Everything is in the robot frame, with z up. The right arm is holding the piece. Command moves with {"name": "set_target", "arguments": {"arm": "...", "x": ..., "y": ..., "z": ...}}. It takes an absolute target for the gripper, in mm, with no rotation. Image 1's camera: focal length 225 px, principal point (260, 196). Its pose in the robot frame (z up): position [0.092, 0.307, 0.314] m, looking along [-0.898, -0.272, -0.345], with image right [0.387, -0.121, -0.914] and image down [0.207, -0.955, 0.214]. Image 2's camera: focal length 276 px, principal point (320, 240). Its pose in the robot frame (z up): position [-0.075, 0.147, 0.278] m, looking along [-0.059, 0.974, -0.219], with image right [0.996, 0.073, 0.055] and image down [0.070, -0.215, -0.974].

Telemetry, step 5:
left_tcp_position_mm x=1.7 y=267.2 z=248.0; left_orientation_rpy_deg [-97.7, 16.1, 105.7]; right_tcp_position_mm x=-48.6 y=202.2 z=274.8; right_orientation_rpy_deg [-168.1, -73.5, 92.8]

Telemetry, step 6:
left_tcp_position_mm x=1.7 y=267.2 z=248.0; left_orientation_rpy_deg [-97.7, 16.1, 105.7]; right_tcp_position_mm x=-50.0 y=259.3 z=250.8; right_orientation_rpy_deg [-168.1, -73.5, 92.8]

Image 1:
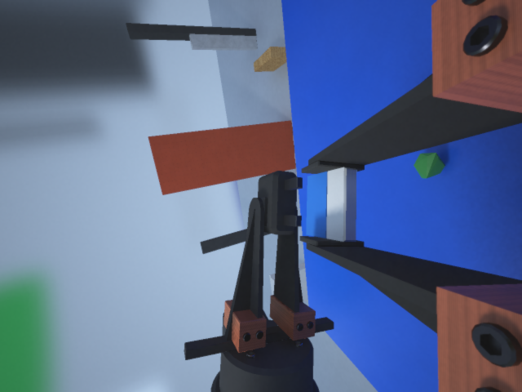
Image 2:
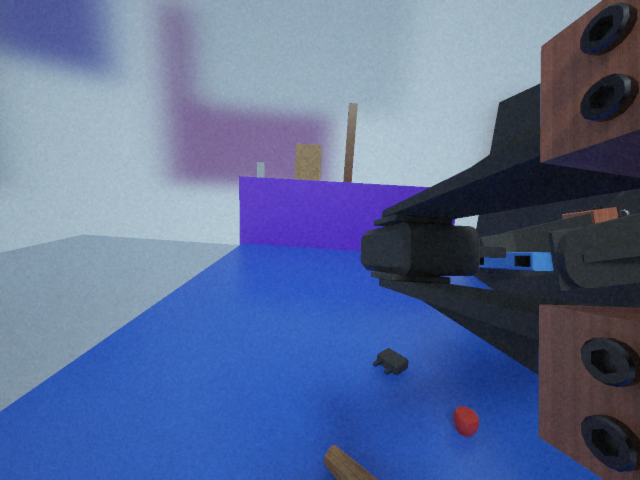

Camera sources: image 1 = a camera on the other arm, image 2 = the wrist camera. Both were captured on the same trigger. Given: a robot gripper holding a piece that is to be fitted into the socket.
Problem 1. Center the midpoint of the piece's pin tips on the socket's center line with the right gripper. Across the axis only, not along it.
{"name": "set_target", "arguments": {"arm": "right", "x": -49.3, "y": 256.5, "z": 248.5}}
